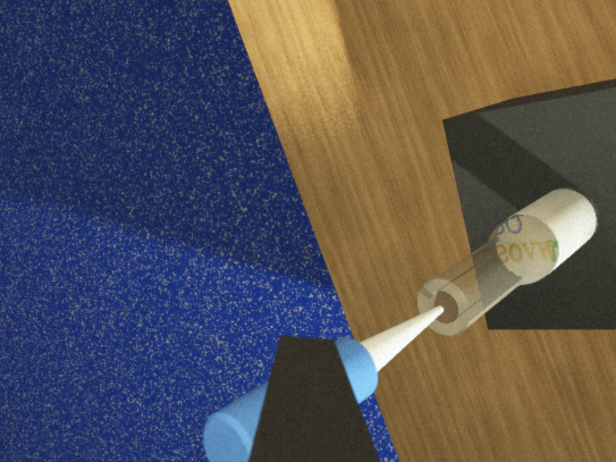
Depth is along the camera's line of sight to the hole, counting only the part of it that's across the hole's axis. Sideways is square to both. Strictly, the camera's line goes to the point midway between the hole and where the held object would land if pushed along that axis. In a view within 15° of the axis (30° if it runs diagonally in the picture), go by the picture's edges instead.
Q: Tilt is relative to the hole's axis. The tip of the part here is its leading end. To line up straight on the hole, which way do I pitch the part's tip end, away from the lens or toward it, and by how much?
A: Away from the lens, 3°
